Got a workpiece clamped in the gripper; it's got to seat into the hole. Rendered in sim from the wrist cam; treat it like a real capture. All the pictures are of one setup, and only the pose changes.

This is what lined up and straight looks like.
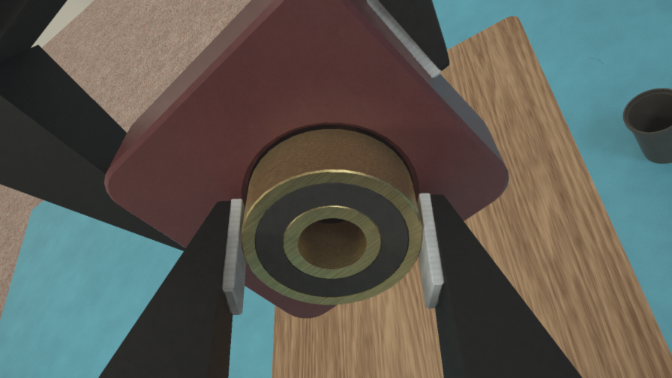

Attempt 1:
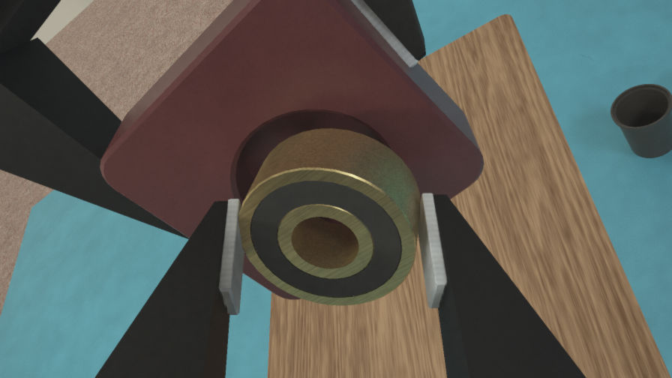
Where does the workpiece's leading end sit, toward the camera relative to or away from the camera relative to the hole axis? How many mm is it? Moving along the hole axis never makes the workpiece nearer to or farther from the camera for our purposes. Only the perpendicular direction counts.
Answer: Toward, 1 mm

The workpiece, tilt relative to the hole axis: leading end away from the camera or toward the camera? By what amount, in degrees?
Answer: Away, 1 deg

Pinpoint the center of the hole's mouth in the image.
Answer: (315, 183)

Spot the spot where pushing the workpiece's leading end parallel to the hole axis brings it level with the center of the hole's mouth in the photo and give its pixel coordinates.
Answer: (336, 179)

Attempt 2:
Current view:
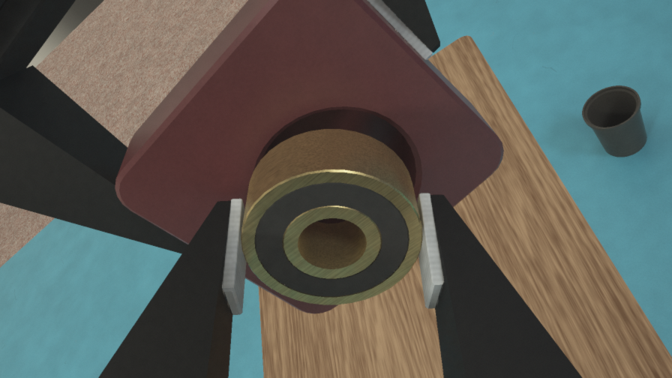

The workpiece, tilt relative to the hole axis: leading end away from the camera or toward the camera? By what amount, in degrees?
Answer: Toward, 3 deg

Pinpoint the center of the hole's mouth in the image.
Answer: (338, 185)

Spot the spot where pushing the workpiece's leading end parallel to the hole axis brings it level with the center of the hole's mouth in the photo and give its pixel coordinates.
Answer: (328, 187)

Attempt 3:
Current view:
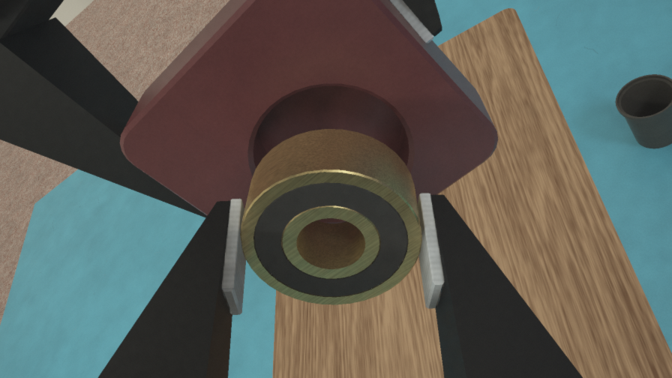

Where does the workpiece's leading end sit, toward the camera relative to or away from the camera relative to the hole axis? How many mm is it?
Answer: Away, 2 mm

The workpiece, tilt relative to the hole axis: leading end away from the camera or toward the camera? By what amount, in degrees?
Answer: 0 deg

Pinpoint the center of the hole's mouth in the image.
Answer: (331, 159)

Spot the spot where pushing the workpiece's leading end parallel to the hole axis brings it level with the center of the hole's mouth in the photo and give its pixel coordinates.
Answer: (331, 167)

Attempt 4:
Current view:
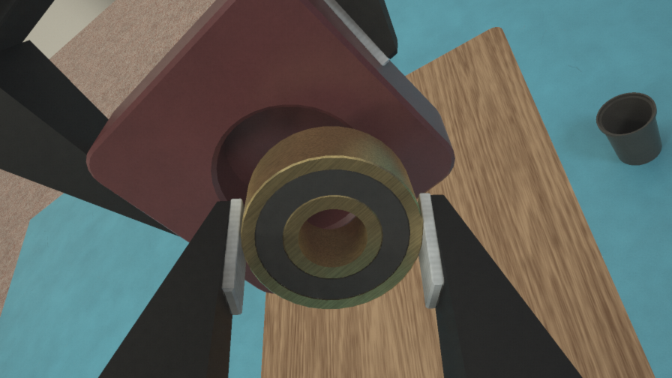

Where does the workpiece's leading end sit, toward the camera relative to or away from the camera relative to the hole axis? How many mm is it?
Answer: Toward, 3 mm

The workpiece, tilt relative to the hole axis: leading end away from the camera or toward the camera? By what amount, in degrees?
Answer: Away, 7 deg

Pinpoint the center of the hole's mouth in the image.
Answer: (293, 177)

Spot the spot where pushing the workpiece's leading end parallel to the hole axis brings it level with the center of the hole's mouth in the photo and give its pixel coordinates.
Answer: (329, 169)

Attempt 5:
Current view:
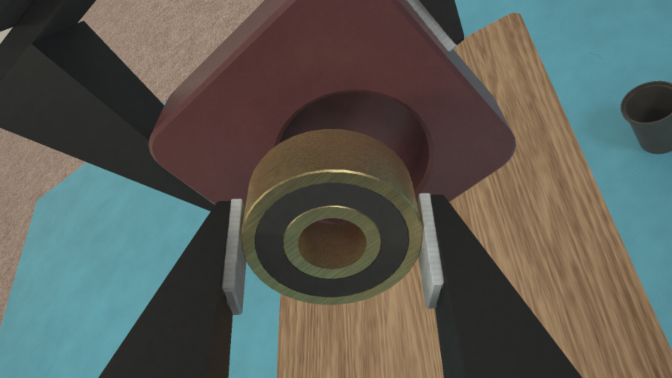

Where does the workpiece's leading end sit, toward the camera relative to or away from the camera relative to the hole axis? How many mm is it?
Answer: Toward, 1 mm

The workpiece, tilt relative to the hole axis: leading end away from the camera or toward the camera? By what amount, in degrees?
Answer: 0 deg

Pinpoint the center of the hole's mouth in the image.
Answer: (353, 162)

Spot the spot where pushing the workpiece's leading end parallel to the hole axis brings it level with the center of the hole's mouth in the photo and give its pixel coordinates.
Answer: (330, 161)

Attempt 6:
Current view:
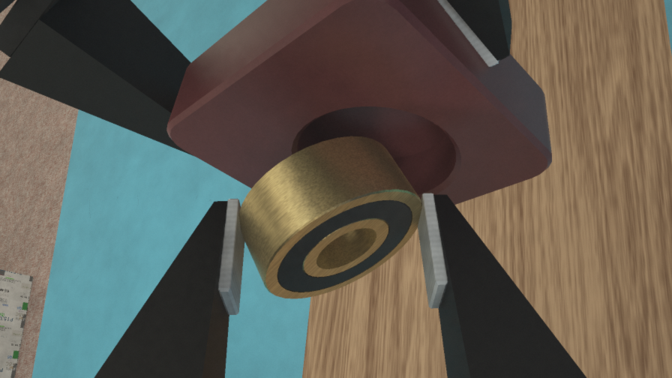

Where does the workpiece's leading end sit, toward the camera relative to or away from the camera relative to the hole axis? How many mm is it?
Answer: Toward, 2 mm

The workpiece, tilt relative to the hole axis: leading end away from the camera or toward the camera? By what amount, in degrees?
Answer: Away, 4 deg

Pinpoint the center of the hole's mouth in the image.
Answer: (375, 162)

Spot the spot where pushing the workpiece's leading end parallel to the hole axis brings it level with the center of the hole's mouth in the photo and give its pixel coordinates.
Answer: (324, 151)

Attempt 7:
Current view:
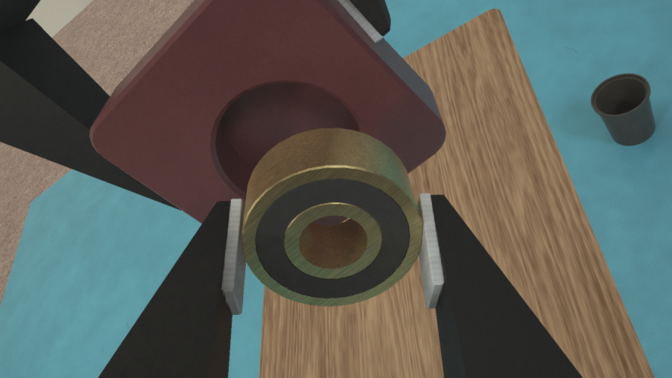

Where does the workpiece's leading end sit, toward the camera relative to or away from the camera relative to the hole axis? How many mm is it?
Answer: Toward, 1 mm

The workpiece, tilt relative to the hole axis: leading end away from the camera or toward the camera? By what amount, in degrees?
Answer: Away, 3 deg

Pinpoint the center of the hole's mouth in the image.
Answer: (289, 151)

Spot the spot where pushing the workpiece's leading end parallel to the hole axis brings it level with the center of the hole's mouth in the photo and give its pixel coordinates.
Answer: (328, 148)
